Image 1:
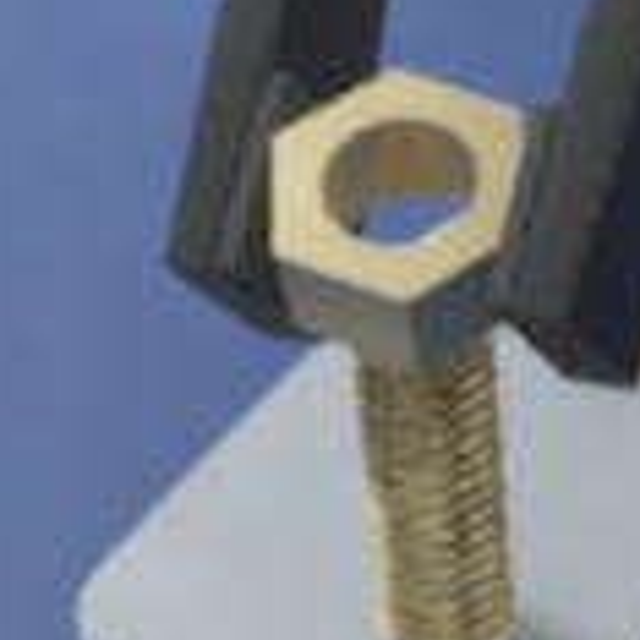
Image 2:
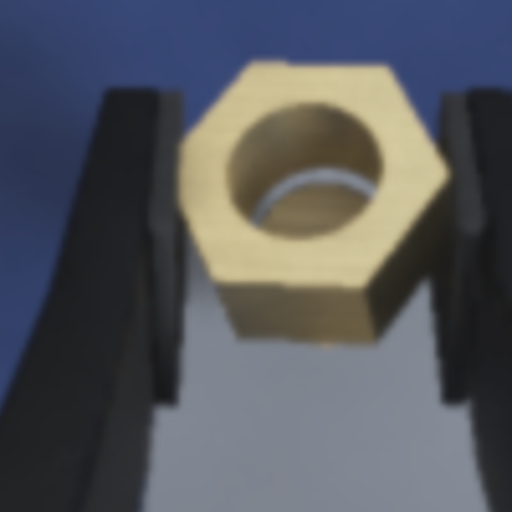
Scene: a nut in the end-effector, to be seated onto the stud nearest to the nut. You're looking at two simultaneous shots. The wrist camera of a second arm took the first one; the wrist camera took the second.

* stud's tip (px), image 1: (421, 326)
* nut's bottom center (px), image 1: (414, 257)
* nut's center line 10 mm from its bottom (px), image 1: (399, 182)
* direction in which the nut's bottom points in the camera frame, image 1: [0.07, 0.64, 0.76]
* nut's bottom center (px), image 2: (321, 234)
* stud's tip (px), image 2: (322, 247)
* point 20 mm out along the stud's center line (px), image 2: (318, 209)
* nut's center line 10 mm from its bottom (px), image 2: (304, 170)
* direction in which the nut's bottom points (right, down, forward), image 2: [0.11, 0.63, 0.77]
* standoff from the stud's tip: 7 mm
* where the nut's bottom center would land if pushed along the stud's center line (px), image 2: (322, 245)
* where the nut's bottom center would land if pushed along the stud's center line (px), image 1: (420, 326)
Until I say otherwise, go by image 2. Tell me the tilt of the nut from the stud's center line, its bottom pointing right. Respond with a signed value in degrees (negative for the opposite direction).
7
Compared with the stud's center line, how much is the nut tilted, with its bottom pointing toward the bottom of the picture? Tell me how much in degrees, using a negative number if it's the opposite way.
21
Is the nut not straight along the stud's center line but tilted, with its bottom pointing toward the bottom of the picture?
yes
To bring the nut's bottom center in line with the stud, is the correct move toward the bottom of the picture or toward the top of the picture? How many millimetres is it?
0 mm
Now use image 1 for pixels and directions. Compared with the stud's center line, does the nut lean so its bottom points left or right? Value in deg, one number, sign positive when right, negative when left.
4
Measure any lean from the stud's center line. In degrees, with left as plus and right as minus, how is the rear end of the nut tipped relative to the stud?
+4°
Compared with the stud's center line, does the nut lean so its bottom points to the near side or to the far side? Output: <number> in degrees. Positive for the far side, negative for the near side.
21
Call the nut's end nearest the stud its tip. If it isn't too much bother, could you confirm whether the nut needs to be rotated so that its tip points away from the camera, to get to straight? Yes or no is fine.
No
